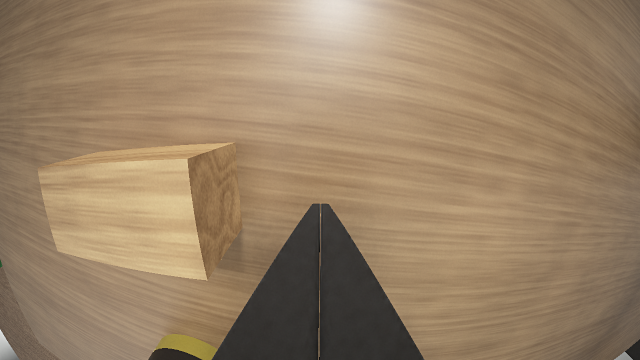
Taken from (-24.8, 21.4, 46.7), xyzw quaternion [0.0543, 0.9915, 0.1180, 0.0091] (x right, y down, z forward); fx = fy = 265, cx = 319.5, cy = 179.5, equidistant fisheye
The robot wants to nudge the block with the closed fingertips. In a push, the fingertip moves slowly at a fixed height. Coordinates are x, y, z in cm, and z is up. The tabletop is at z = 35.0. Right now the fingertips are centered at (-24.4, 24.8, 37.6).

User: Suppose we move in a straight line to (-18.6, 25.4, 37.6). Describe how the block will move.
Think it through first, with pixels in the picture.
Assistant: The push goes from (320, 210) to (183, 236).
In the picture, it goes mostly left.
The center of mass is at (133, 199).
The push's line passes below the center of mass.
Pushing left, below the center of mass, turns it clockwise.
Answer: It slides, and turns clockwise by about 15° (seen from above).
